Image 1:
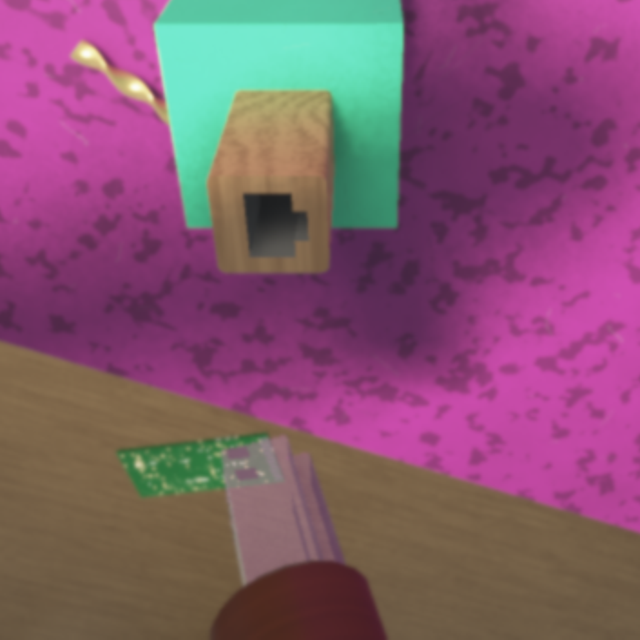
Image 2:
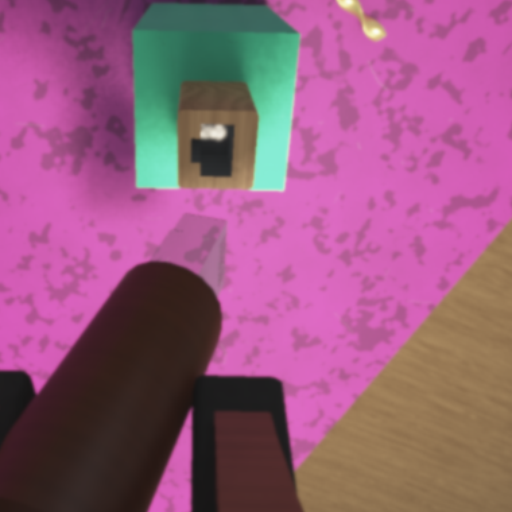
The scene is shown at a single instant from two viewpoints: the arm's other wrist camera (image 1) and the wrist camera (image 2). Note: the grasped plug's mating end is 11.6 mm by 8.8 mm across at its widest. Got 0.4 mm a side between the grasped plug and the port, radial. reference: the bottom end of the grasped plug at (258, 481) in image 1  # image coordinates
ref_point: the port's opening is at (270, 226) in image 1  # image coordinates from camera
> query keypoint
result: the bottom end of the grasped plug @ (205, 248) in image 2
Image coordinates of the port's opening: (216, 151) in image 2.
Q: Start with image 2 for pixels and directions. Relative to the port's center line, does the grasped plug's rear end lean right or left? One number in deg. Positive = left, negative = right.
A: 18
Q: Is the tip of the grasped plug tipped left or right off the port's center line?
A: right
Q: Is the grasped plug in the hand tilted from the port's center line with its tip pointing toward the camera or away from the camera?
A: toward
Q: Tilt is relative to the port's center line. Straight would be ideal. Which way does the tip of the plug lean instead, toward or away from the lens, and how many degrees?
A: Toward the lens, 3°
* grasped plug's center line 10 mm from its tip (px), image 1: (279, 566)
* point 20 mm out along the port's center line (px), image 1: (254, 316)
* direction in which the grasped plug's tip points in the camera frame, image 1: [-0.31, -0.46, 0.83]
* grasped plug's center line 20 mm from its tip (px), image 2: (157, 334)
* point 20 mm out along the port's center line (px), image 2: (220, 186)
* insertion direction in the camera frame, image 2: [0.01, -0.46, 0.89]
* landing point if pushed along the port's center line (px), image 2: (202, 150)
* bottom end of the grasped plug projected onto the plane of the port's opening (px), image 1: (291, 226)
